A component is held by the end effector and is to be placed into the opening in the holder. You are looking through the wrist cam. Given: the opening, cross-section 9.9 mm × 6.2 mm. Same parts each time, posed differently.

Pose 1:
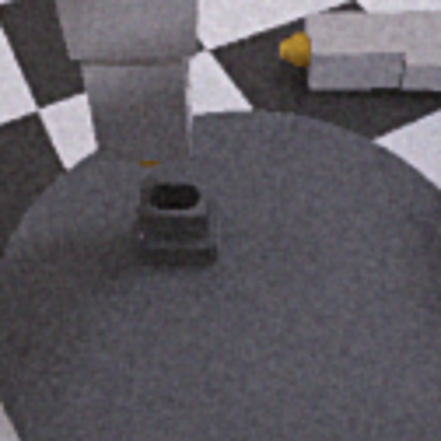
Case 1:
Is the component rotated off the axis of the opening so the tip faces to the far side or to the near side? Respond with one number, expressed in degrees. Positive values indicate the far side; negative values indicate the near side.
0.0
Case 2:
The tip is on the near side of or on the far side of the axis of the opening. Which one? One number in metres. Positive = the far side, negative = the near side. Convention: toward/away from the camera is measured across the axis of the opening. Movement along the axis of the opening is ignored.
0.0023
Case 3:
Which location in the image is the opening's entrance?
(173, 196)

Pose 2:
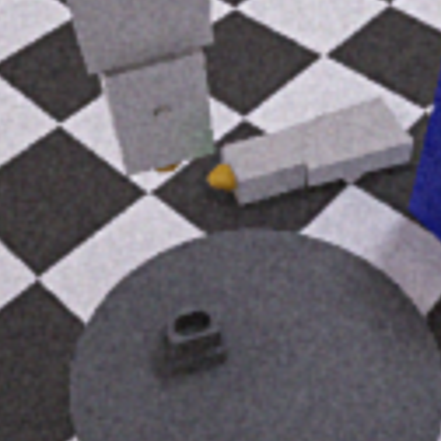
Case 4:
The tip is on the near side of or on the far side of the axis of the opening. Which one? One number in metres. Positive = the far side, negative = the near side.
-0.0086
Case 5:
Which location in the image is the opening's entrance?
(192, 323)

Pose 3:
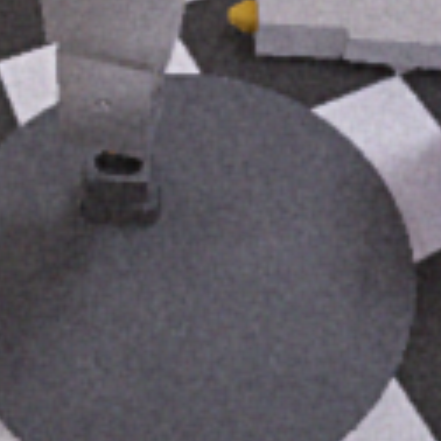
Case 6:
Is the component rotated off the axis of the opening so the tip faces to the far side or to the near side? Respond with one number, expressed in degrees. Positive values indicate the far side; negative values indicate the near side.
-2.3
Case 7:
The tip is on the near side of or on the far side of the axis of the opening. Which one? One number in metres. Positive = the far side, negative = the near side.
-0.0053
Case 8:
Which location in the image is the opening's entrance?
(118, 162)

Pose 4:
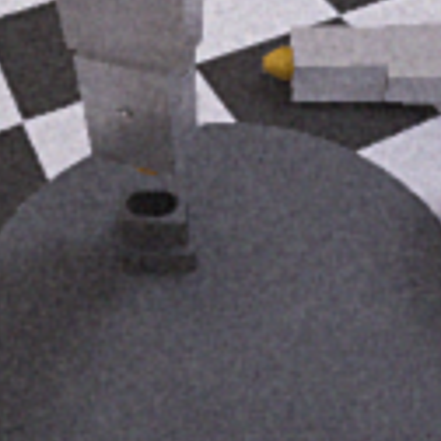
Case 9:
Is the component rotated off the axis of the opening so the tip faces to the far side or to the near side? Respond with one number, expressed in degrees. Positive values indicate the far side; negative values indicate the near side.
0.0
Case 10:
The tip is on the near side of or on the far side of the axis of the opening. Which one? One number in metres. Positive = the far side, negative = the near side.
0.0003
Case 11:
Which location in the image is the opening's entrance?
(152, 202)

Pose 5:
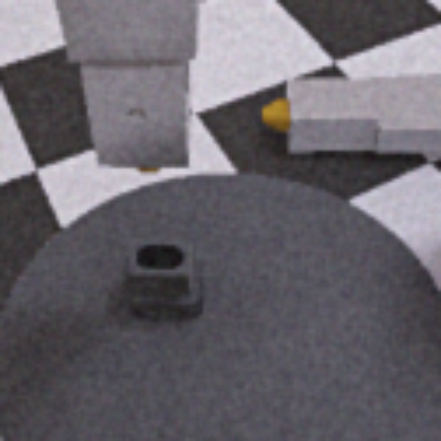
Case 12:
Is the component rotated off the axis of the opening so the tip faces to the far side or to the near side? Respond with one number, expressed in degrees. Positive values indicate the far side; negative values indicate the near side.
0.0
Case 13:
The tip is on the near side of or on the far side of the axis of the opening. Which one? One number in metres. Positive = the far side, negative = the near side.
0.0000
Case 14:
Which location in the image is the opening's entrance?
(160, 256)

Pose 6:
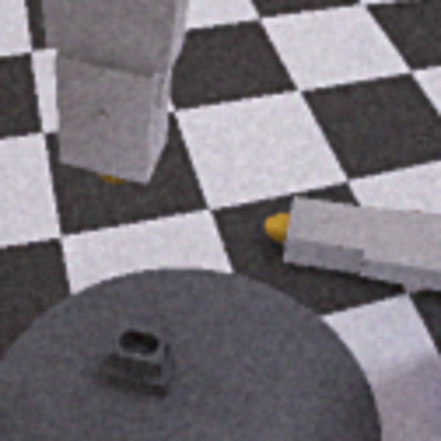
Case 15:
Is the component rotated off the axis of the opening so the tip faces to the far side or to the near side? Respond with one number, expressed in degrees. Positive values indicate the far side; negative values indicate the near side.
-1.6
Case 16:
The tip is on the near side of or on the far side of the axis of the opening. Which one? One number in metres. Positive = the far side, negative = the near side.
-0.0039
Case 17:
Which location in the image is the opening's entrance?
(138, 342)

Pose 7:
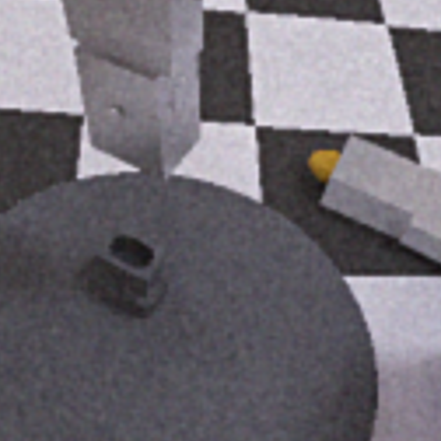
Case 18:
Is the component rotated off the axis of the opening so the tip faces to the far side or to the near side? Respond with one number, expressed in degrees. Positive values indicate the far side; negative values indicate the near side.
-5.1
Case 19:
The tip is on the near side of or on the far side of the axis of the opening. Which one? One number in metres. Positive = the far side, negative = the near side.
0.0005
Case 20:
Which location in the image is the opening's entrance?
(131, 251)

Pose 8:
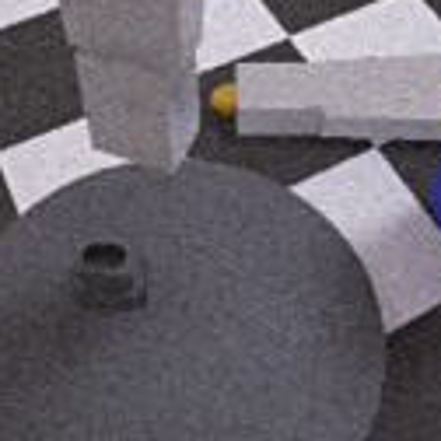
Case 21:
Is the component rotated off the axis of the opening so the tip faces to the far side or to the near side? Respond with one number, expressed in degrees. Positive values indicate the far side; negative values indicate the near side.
-6.3
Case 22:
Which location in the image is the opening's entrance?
(103, 255)
